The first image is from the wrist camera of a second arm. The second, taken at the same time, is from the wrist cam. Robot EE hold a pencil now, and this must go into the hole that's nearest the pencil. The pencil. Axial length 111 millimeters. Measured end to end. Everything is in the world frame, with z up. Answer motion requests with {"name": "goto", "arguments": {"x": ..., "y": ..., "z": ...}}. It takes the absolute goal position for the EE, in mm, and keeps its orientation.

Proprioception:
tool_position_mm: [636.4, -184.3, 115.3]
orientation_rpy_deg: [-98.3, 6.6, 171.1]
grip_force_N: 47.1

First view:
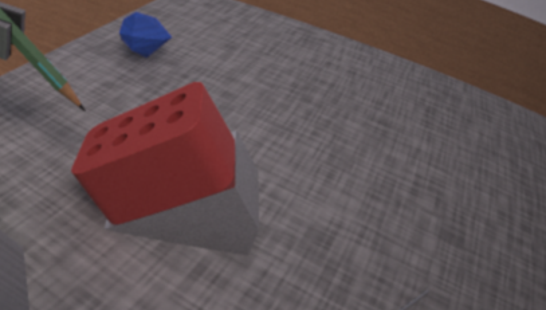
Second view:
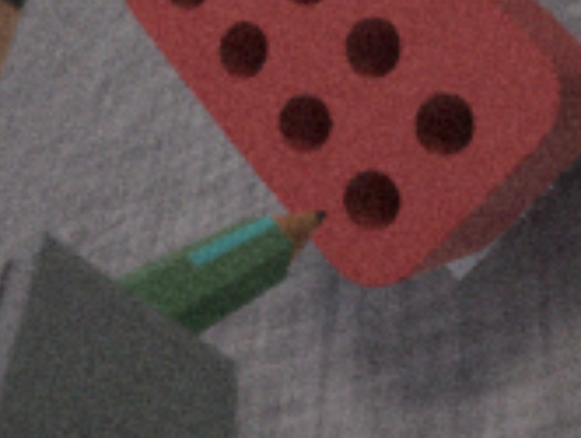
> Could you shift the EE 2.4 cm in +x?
{"name": "goto", "arguments": {"x": 660.4, "y": -184.3, "z": 115.3}}
